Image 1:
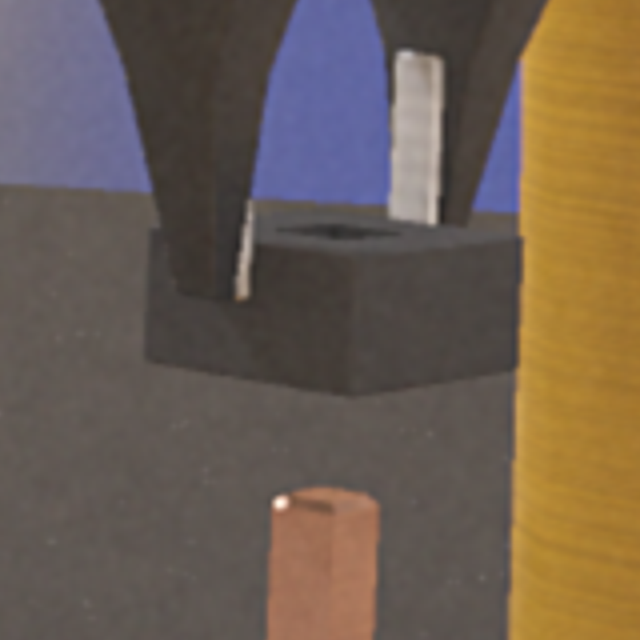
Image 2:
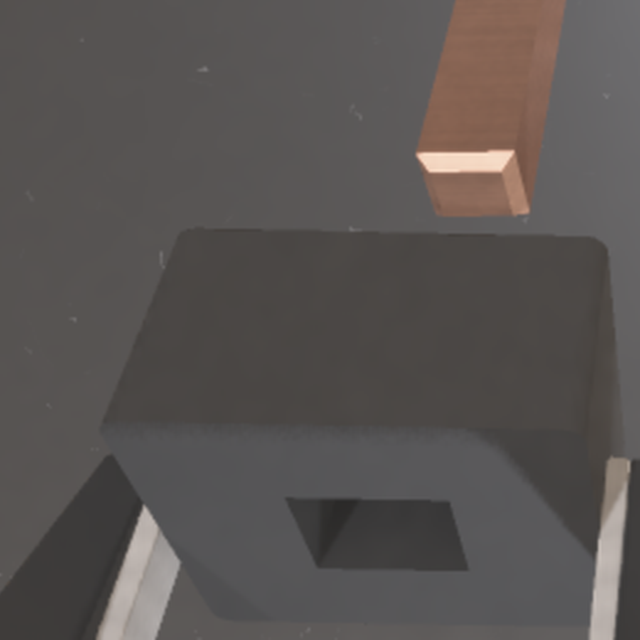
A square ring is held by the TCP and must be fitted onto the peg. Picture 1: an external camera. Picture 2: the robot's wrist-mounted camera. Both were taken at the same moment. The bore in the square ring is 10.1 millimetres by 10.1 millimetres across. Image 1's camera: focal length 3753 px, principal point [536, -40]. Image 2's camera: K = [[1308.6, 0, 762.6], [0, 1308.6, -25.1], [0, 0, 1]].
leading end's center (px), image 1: [332, 365]
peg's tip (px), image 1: [326, 494]
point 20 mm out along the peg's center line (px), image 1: [335, 298]
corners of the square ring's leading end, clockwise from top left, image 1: [137, 360], [315, 335], [524, 370], [350, 399]
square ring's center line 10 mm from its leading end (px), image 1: [336, 267]
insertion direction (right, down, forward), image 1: [-0.05, 1.00, 0.05]
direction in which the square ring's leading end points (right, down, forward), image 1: [-0.05, 1.00, 0.05]
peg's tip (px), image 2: [472, 194]
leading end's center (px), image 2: [422, 347]
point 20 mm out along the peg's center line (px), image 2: [421, 431]
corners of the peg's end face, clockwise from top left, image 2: [429, 172], [501, 170], [513, 215], [443, 216]
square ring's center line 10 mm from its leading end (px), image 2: [393, 481]
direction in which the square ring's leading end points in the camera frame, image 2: [0.00, -0.67, 0.74]
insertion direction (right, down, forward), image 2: [0.00, -0.67, 0.74]
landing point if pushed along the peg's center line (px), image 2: [454, 203]
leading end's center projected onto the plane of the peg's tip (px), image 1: [326, 490]
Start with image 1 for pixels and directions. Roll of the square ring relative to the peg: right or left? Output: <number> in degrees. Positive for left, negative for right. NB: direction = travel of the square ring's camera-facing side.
4
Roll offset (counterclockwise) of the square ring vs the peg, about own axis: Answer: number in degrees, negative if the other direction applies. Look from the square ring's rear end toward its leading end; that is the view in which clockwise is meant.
-4
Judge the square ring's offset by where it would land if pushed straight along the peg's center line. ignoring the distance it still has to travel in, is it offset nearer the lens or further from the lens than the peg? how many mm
further from the lens, 2 mm
